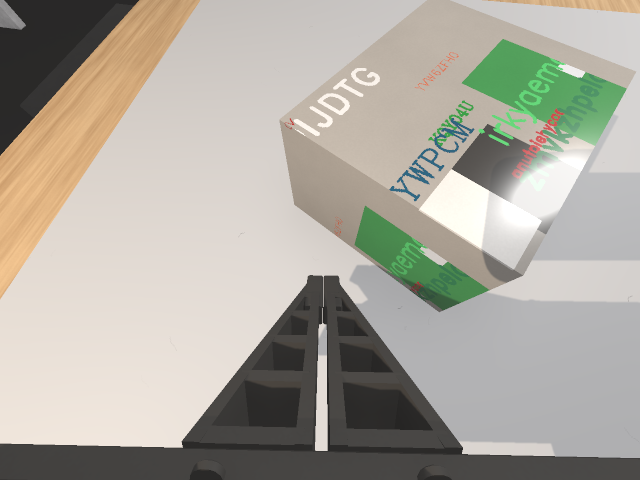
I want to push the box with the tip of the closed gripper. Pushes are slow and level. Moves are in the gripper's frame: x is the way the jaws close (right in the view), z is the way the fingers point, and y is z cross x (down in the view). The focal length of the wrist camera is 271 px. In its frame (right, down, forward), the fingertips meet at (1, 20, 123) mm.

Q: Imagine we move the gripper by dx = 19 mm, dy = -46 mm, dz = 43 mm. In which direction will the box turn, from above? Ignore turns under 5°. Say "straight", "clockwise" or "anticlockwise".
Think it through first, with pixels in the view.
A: The push goes from (323, 283) to (358, 172).
In the view, it goes mostly up.
The center of mass is at (436, 149). Projected to the push's height, it's at (433, 154).
The push's line passes left of the center of mass.
Pushing up, left of the center of mass, turns it clockwise.
Answer: clockwise

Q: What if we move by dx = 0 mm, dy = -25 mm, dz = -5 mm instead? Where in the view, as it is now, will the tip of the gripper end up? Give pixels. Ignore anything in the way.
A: (323, 235)
